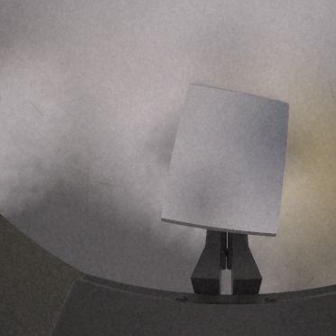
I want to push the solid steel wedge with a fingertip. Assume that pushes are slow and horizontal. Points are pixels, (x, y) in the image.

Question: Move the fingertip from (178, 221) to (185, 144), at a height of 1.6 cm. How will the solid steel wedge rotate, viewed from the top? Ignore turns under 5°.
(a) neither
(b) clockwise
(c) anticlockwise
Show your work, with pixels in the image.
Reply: In the image, it goes mostly up.
The center of mass is at (227, 163).
The push's line passes left of the center of mass.
Pushing up, left of the center of mass, turns it clockwise.
Answer: b
